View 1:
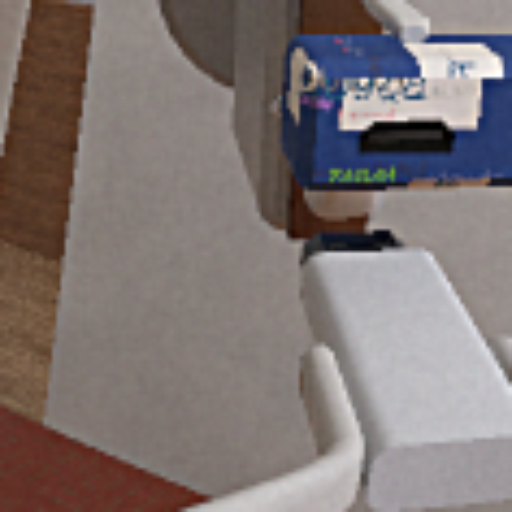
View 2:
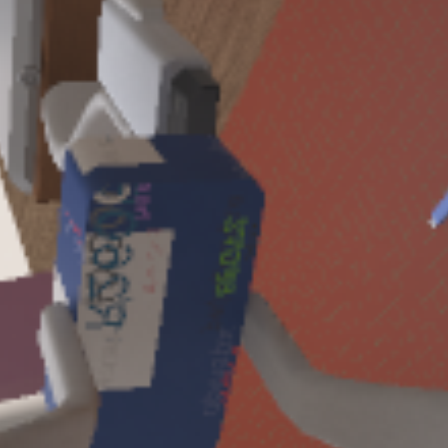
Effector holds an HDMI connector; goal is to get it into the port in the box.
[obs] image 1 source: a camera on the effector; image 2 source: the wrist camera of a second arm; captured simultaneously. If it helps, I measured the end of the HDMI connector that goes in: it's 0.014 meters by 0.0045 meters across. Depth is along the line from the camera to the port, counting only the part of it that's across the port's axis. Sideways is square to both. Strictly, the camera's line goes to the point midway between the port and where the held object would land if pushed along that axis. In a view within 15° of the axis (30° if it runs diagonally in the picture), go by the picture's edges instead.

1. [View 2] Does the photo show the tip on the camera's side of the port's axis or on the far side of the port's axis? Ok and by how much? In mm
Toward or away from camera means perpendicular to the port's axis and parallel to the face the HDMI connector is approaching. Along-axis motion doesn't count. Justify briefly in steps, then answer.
View 2: tip at (200, 135), port at (138, 244)
View 1: tip at (352, 245), port at (407, 137)
Let g be the gap along the axis, d the offset away from view 2's camera, and s the offset to the right in view 2
s ≈ 14.9 mm
In view 2 it looks 8.8 mm out along the axis: 0.53 g - 0.84 d + 0.1 s = 8.8
In view 1 it looks 6.8 mm out along the axis: 0.44 g + 0.88 d + 0.18 s = 6.8
Solving: g = 11.8 mm, d = -1.2 mm
Final answer: Camera's side, 1.2 mm
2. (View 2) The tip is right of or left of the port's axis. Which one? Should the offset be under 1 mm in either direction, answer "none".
Right
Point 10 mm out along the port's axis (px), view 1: (427, 162)
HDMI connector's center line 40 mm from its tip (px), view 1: (434, 423)
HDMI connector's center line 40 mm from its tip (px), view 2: (131, 53)
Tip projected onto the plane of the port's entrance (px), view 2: (229, 169)
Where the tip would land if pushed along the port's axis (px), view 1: (334, 209)
